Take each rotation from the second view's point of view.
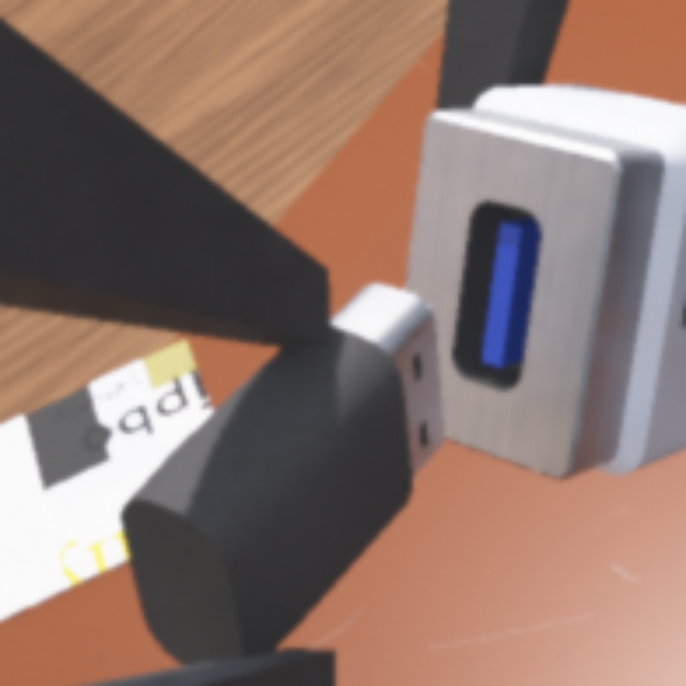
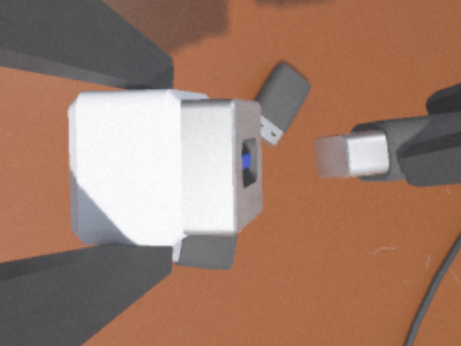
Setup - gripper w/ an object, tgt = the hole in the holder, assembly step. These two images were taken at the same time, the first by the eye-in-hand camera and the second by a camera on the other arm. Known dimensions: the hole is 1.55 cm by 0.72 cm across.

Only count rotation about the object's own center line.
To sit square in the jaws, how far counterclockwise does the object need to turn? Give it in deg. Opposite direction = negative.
-24

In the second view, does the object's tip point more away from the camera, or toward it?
toward
